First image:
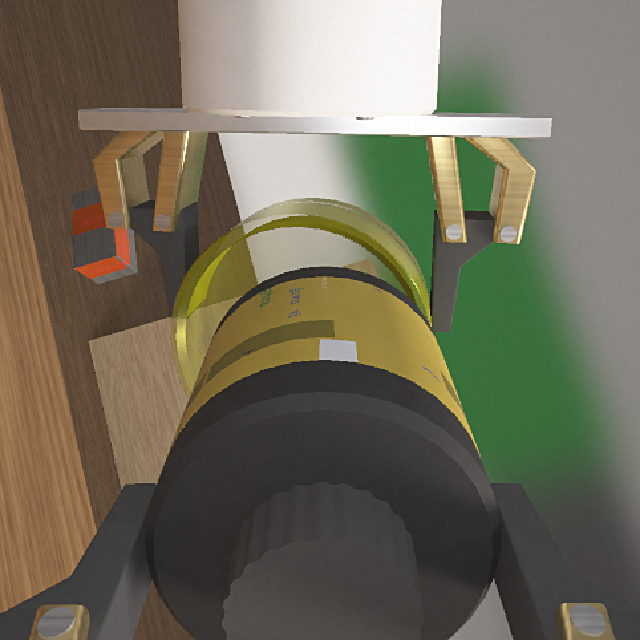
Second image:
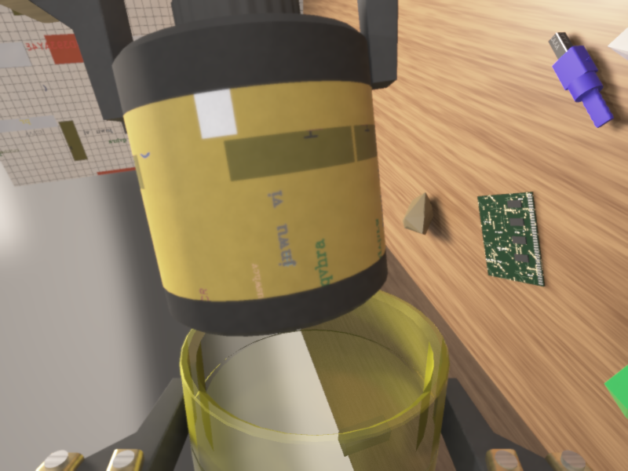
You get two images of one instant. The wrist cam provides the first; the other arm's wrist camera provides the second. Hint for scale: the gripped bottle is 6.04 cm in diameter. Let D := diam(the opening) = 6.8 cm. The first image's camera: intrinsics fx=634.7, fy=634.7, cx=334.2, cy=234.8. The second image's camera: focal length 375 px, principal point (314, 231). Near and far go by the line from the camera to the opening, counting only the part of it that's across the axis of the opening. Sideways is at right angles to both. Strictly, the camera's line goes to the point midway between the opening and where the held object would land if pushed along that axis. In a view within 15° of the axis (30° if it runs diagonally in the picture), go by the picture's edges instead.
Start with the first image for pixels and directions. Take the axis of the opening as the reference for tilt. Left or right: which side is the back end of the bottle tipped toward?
Right

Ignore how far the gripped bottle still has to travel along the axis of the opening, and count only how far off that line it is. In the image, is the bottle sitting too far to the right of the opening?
Yes

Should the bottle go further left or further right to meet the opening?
left

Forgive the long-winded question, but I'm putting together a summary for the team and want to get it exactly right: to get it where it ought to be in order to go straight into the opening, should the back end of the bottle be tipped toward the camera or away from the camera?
Toward

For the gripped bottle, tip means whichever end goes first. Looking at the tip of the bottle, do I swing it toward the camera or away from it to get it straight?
Away

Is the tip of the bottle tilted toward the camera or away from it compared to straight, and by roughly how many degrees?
Toward the camera, 2°
